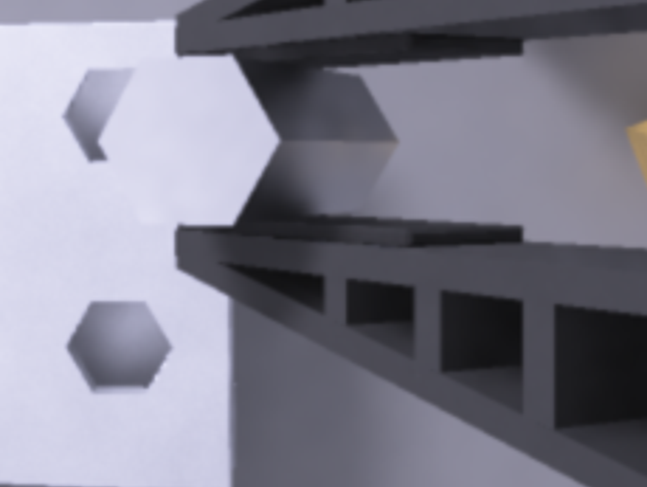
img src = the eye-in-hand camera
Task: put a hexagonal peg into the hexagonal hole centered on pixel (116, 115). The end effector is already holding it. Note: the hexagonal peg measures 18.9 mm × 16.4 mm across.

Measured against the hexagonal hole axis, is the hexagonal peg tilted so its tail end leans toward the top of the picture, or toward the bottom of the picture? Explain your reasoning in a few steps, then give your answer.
Tip at [322, 142]
30 mm back along its center line: [239, 141]
If it were straight, that would be at [330, 159]
The difference has a component of 16.3 px toward the top of the picture
At about 9.48 px/mm, that's 16.3 / 9.48 = 1.7 mm
Its tail end leans asin(1.7 / 30) = 3° that way, so its tip points toward the bottom of the picture
Answer: up

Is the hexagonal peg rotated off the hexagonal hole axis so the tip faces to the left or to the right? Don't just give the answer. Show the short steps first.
Tip at [322, 142]
30 mm back along its center line: [239, 141]
If it were straight, that would be at [330, 159]
The difference has a component of 90.8 px to the left
At about 9.69 px/mm, that's 90.8 / 9.69 = 9.4 mm
Its tail end leans asin(9.4 / 30) = 18° that way, so its tip points to the right
Answer: right

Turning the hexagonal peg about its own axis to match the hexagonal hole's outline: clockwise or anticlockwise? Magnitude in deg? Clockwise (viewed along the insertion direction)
0°

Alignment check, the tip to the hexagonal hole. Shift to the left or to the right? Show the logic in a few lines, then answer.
Tip at [322, 142], hexagonal hole at [116, 115]
Gap along the axis ≈ 75.8 mm
Pushed straight in, it lands at [310, 115]
Its miss has a component of 194.6 px to the right
Scale that way ≈ 5.78 px/mm
Offset = 194.6 / 5.78 = 33.7 mm
Answer: left
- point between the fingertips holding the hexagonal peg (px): [229, 141]
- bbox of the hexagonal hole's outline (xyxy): [65, 68, 167, 163]
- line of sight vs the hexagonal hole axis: 7°
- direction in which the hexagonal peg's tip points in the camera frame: [0.49, 0.00, 0.87]
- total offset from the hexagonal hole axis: 33.6 mm
